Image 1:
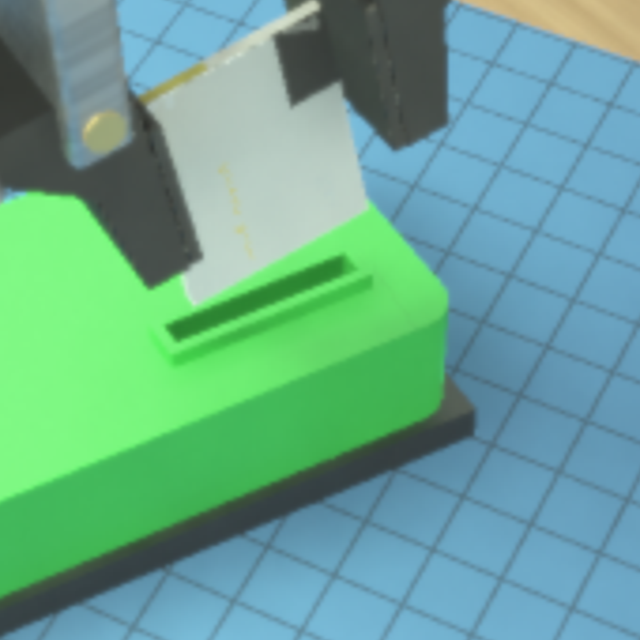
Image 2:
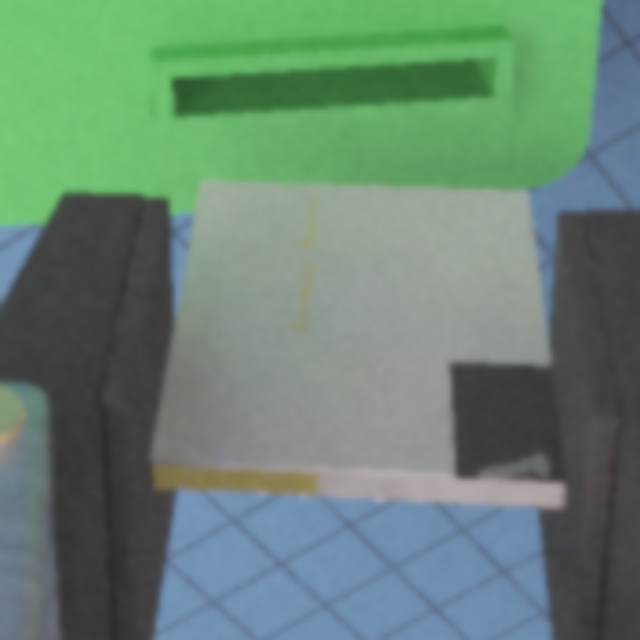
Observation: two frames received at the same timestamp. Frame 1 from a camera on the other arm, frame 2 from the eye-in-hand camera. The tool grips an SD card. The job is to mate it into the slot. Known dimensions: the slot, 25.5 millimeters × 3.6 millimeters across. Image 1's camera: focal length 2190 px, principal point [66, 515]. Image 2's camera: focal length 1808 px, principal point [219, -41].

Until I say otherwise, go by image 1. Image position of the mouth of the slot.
[261, 297]

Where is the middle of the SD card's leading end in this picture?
[278, 253]

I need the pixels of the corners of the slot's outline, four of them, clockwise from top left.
[162, 324], [344, 252], [359, 269], [176, 343]

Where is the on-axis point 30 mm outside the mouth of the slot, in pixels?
[257, 107]

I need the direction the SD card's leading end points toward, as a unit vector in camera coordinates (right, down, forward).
[0.26, 0.57, 0.78]

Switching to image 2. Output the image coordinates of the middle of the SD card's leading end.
[362, 196]

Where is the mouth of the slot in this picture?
[334, 87]

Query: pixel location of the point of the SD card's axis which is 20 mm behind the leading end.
[359, 360]

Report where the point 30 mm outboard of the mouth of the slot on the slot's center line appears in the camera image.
[412, 319]

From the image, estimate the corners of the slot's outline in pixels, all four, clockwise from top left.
[171, 77], [496, 57], [494, 97], [172, 118]

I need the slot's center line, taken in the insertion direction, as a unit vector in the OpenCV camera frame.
[-0.11, -0.42, 0.90]

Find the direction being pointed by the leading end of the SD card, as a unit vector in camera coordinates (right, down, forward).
[0.08, -0.40, 0.91]

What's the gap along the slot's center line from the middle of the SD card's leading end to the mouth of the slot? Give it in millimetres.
10.1 mm

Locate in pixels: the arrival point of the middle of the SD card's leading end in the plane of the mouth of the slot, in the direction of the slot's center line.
[340, 127]

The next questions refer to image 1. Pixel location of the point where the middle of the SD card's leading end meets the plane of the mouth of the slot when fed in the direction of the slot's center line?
[278, 313]

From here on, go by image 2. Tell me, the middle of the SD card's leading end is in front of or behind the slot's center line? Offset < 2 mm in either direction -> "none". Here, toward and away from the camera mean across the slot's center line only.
behind

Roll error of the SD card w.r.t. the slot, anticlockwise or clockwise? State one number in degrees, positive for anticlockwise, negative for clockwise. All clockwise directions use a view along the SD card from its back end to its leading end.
0

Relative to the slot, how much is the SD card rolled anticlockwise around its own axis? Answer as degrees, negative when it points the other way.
0

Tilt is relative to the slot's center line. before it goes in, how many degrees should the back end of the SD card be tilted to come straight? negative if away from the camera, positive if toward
-5°

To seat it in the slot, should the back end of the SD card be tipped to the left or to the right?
right
